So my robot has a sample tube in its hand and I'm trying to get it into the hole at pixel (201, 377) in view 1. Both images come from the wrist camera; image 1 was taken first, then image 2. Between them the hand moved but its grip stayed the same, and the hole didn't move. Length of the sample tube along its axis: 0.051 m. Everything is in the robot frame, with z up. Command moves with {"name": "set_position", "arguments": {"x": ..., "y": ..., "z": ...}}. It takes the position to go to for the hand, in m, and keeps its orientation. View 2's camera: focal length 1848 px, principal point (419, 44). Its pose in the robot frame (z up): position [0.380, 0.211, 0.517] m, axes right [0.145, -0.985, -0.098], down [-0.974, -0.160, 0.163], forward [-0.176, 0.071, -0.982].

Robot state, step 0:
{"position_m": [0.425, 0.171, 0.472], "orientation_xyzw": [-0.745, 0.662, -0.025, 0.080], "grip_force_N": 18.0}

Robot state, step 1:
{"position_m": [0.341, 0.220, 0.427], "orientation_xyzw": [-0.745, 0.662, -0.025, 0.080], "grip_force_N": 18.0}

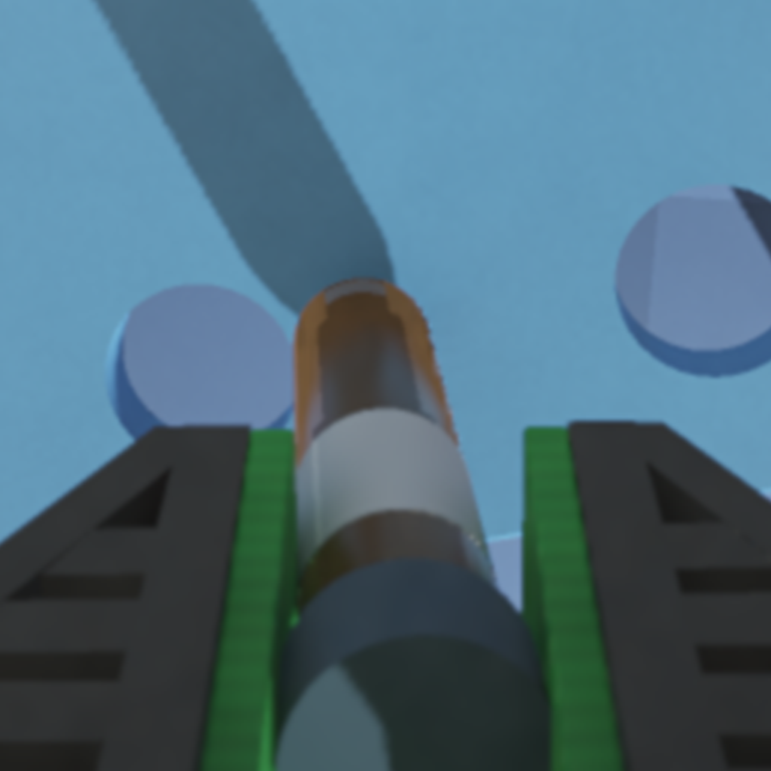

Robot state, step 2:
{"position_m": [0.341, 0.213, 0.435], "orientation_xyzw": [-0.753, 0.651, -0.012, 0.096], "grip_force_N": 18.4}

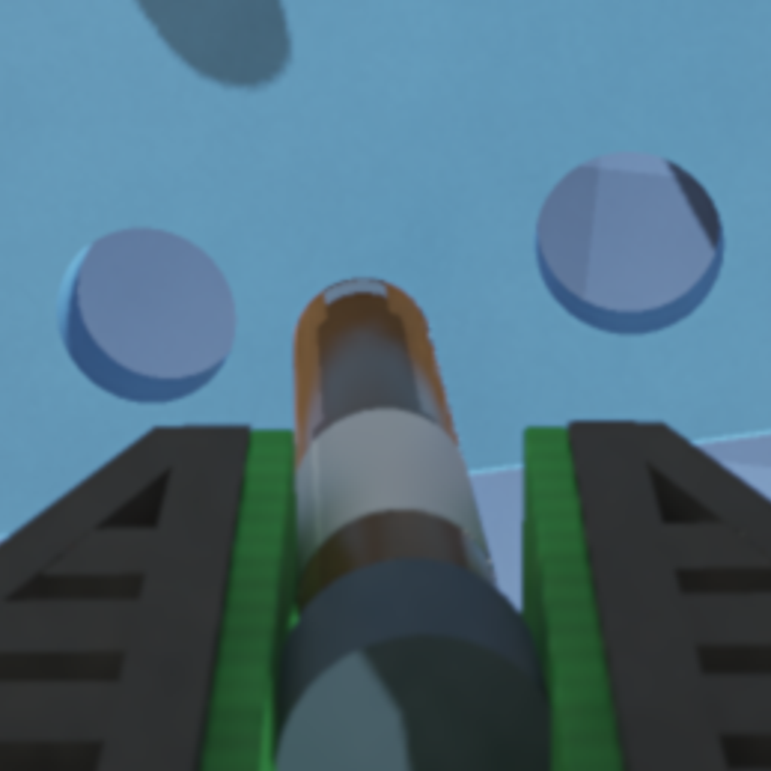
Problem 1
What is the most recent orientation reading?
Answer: [-0.753, 0.651, -0.012, 0.096]
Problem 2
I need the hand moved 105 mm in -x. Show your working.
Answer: Now at [0.341, 0.213, 0.435]
Move by [-0.105, 0.000, 0.000]
x: 0.341 - 0.105 = 0.236
y: 0.213 + 0.000 = 0.213
z: 0.435 + 0.000 = 0.435
=> {"name": "set_position", "arguments": {"x": 0.236, "y": 0.213, "z": 0.435}}
